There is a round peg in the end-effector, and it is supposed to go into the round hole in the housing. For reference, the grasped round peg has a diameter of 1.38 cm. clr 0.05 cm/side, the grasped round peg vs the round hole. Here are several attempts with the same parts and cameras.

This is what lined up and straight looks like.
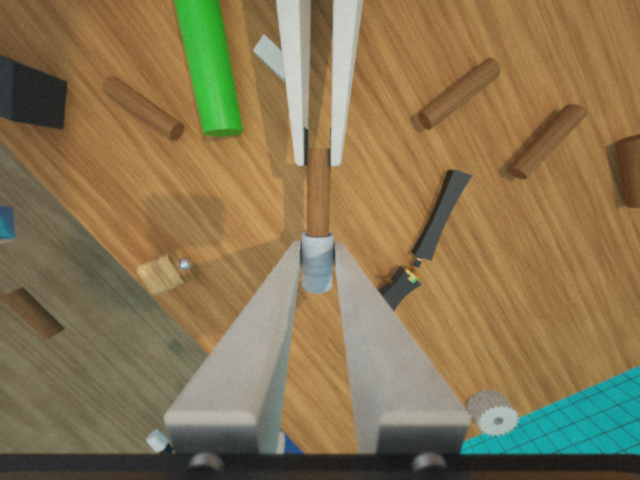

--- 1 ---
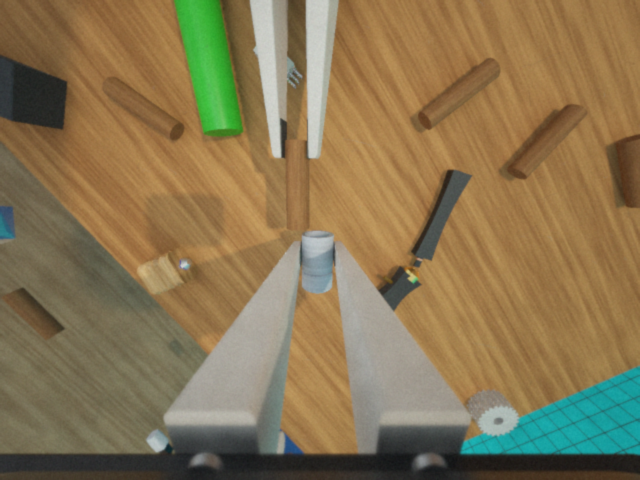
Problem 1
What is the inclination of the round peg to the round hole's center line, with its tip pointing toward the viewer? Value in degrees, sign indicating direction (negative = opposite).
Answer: 0
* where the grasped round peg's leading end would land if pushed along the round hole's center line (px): [298, 234]
